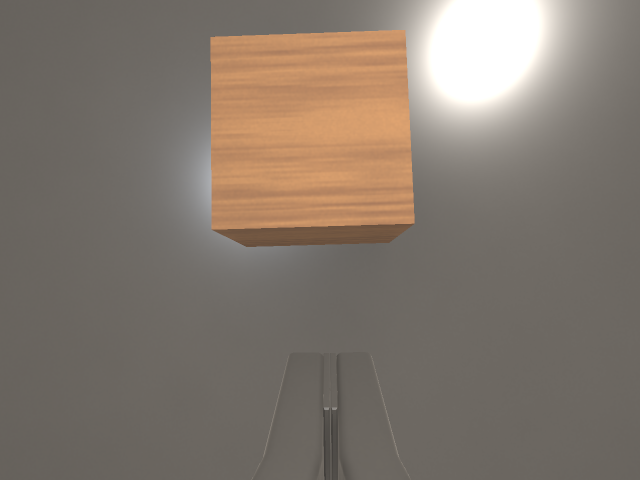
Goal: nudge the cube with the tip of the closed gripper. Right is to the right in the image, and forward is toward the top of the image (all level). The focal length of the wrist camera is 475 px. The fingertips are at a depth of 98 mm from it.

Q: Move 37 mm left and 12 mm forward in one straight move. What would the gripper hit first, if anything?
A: Nothing

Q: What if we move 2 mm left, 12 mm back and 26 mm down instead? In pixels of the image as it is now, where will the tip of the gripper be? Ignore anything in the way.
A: (323, 414)

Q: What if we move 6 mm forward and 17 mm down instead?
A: (330, 345)

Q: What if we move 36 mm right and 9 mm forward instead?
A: (502, 344)

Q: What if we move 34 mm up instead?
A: (330, 438)

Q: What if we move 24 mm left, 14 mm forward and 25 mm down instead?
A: (240, 314)

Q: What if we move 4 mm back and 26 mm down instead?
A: (330, 383)
